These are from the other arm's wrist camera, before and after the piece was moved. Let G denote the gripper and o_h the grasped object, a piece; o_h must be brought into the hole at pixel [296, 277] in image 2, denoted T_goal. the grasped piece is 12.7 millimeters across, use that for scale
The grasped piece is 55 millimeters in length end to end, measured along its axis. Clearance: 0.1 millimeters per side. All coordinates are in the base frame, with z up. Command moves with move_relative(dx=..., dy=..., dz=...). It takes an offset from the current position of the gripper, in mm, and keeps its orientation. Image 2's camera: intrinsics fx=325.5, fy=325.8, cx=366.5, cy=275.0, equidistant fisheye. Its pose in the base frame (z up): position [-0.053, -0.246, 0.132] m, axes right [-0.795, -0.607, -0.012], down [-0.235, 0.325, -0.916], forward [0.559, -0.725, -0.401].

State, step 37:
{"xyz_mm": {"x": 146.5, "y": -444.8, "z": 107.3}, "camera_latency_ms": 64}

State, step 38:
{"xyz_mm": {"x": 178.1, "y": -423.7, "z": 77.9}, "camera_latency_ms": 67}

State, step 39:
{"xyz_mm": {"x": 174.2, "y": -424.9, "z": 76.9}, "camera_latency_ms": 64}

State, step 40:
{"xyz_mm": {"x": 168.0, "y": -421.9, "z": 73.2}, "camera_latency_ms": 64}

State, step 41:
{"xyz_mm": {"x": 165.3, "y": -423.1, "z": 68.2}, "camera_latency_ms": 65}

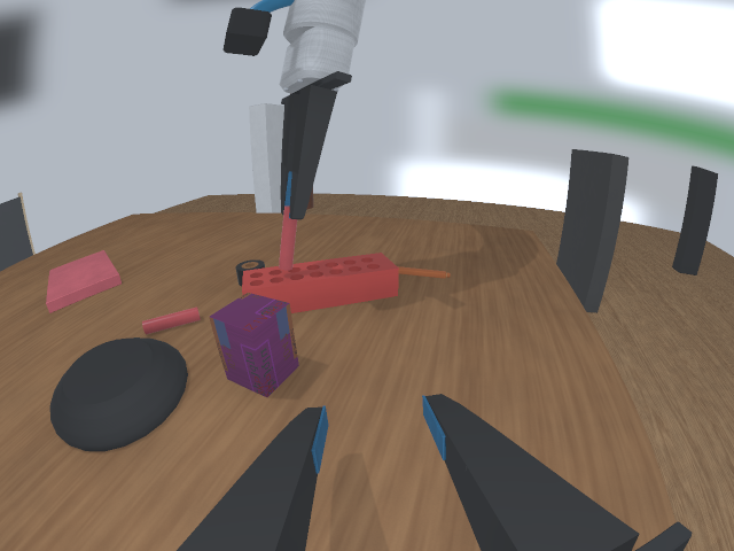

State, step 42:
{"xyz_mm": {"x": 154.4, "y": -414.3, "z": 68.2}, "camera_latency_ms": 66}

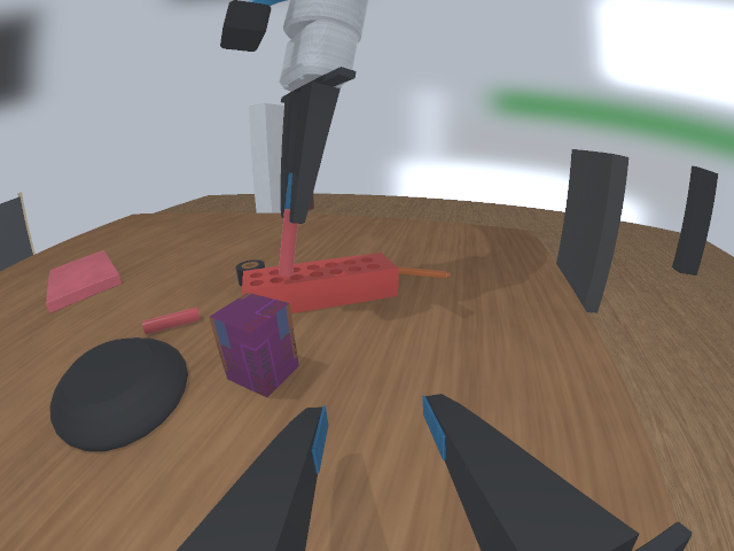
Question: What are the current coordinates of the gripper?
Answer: {"x": 154.4, "y": -414.3, "z": 68.2}
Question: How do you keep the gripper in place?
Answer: move_relative(dx=0.0, dy=0.0, dz=0.0)
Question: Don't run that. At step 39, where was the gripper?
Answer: {"x": 174.2, "y": -424.9, "z": 76.9}
